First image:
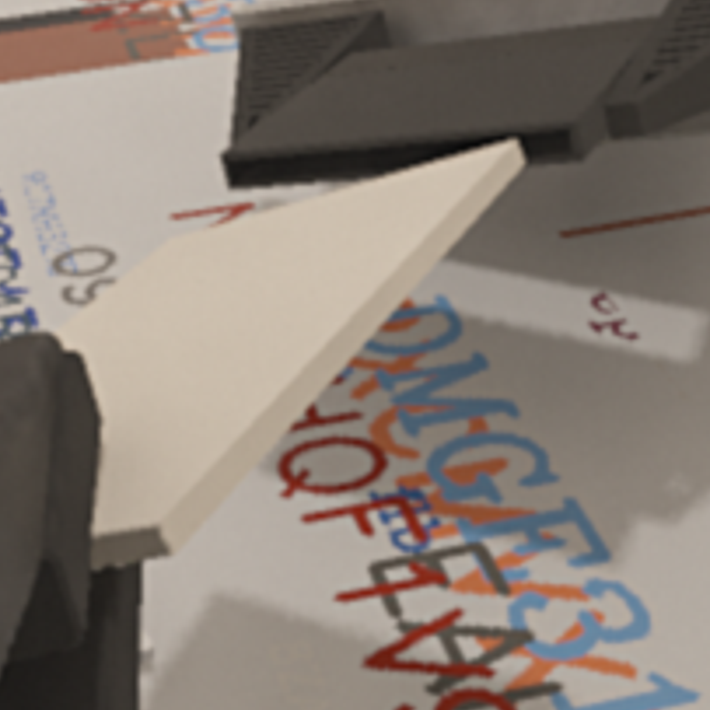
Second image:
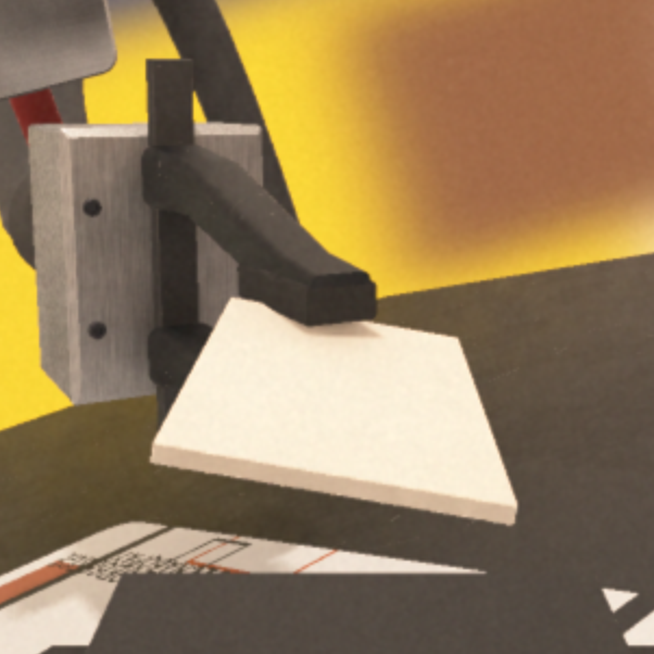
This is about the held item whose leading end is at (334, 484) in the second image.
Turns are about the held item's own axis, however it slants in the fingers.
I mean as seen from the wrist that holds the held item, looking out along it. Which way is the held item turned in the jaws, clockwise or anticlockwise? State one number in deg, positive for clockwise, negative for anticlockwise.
-10
